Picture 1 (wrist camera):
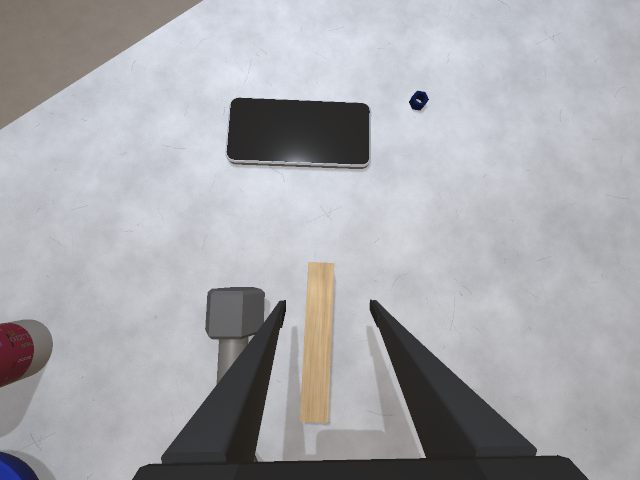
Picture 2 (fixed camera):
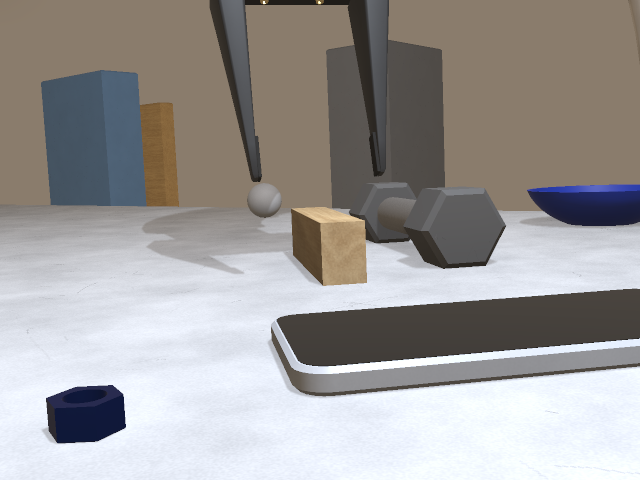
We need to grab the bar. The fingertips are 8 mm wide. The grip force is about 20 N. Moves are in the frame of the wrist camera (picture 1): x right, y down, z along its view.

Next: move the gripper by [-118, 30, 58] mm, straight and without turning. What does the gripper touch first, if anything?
The dumbbell
